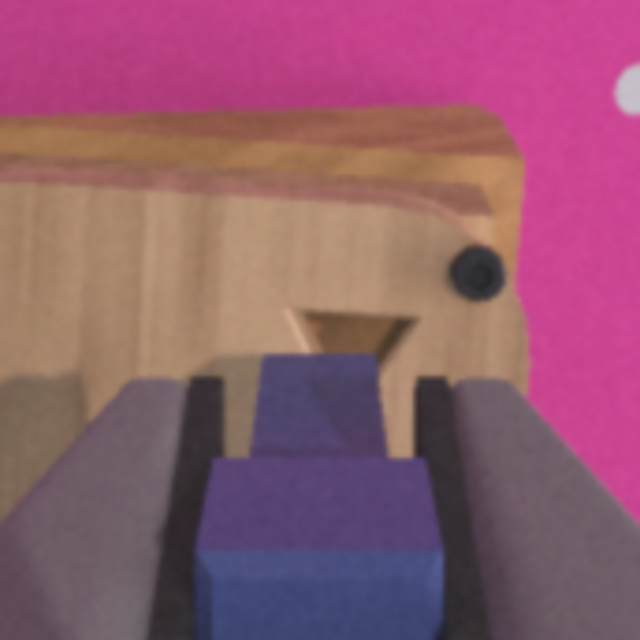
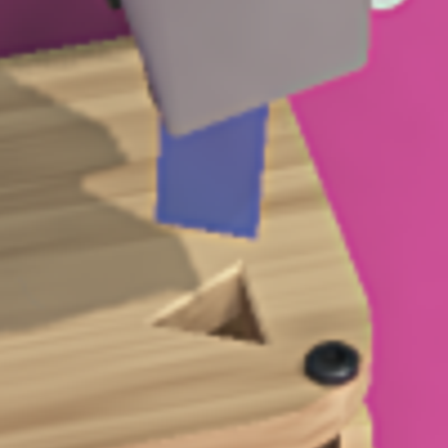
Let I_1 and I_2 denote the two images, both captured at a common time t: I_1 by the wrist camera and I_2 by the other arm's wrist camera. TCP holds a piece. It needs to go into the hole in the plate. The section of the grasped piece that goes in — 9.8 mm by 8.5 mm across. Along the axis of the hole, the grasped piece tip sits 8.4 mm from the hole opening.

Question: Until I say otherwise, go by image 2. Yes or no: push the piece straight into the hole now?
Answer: No. Swing the piece's rear end 4° left, pivoting on its tip. Roll it 4° clockwise, as seen from its rear end. Move the piece 2.8 mm towards the camera. Then slide it straight in.
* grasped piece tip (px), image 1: [319, 384]
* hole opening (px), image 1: [349, 350]
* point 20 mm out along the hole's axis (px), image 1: [354, 453]
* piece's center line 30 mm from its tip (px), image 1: [319, 550]
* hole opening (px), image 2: [217, 309]
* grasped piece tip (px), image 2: [213, 216]
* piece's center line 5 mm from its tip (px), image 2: [216, 169]
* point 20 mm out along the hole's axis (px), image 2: [215, 124]
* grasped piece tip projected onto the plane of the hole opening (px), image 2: [214, 291]
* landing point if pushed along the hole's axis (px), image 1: [319, 346]
